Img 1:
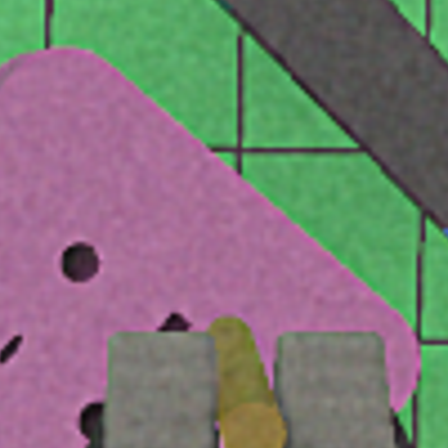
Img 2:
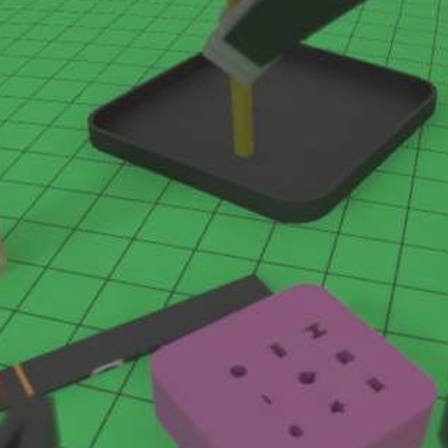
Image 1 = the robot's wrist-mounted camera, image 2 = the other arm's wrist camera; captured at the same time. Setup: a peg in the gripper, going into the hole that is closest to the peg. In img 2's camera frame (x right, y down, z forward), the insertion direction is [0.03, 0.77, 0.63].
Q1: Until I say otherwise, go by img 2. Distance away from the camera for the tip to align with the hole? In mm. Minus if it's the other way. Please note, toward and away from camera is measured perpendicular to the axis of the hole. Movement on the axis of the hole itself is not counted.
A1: -1.3
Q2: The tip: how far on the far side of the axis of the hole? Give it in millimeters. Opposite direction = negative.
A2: 1.3
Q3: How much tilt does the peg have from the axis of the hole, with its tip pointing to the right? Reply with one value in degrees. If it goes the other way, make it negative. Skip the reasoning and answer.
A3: 2
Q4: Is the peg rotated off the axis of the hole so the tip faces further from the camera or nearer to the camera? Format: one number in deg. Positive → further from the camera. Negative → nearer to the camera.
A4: 11
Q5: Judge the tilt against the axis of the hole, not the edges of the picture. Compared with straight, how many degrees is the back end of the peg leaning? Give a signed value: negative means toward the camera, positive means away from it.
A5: -11°
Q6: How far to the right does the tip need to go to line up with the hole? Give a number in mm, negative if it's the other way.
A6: -1.3
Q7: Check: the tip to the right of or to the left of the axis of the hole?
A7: right
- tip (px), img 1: [229, 339]
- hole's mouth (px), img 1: [80, 262]
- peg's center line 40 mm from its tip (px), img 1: [250, 422]
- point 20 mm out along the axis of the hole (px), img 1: [108, 277]
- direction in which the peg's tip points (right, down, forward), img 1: [0.00, -0.14, 0.99]
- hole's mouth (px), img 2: [238, 370]
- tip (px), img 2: [244, 150]
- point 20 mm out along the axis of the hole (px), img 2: [238, 319]
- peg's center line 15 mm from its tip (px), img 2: [241, 99]
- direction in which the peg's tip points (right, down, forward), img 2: [0.07, 0.64, 0.77]
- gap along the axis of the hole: 71.5 mm
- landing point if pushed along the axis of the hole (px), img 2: [243, 367]
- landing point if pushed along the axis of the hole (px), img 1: [93, 270]
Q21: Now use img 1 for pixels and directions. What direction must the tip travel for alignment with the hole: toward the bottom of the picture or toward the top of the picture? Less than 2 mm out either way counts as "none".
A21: none
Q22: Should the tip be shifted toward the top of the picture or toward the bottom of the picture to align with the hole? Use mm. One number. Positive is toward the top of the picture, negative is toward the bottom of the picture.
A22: 0.9
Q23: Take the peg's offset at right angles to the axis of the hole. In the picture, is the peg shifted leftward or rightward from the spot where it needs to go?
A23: It's shifted rightward.
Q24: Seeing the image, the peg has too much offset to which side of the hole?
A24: The right
